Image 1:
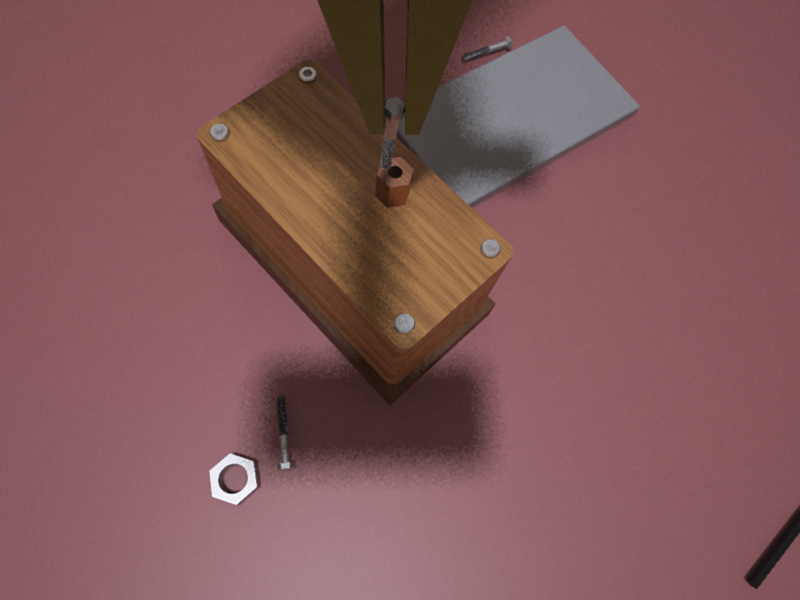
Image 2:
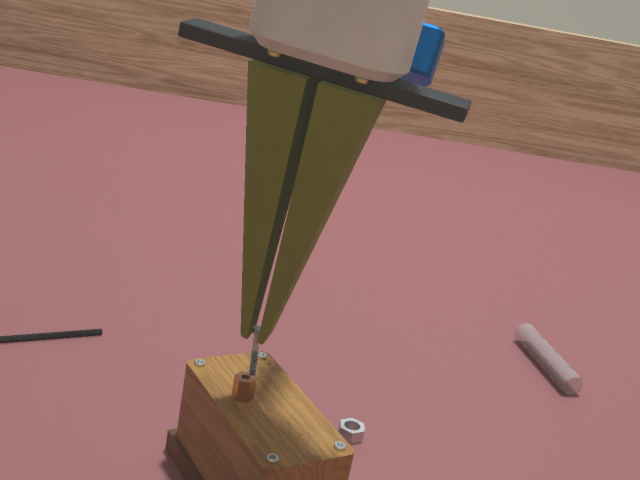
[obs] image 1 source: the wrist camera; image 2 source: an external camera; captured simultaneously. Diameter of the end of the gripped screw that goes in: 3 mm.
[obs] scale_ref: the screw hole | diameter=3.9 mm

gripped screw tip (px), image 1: (385, 165)
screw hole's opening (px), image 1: (395, 172)
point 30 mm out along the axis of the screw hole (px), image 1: (405, 91)
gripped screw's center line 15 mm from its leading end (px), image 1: (391, 127)
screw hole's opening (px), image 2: (245, 376)
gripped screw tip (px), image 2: (252, 374)
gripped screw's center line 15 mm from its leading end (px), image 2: (256, 343)
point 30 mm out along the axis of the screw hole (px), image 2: (256, 315)
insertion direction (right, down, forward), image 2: [-0.18, 0.92, 0.36]
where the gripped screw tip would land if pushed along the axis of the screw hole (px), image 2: (251, 379)
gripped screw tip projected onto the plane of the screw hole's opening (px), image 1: (384, 170)
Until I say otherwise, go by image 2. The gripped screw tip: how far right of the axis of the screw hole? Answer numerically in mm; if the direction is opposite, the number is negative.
+2.5
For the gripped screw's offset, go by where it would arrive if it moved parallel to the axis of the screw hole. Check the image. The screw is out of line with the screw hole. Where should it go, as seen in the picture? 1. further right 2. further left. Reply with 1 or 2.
2
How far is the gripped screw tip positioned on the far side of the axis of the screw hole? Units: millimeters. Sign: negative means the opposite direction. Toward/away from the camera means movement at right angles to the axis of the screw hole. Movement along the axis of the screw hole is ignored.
-1.0
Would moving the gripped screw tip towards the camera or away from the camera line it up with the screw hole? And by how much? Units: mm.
1.0 mm away
